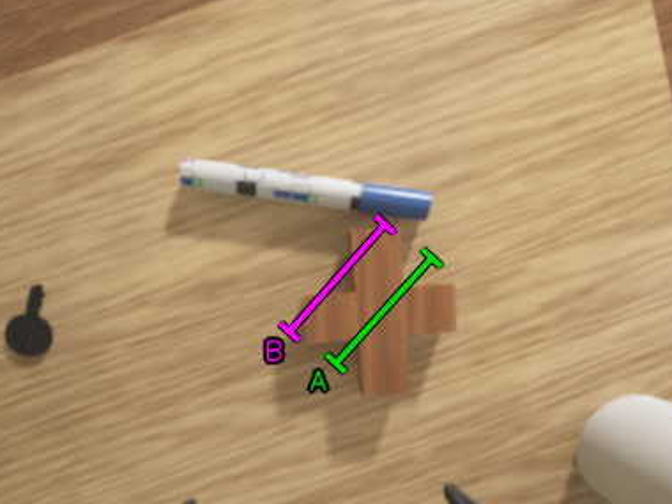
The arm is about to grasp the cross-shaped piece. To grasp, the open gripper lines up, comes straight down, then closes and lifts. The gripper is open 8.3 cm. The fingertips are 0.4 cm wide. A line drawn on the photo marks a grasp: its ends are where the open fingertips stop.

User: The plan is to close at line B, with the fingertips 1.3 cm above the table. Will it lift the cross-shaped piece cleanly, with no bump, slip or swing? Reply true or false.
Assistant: false
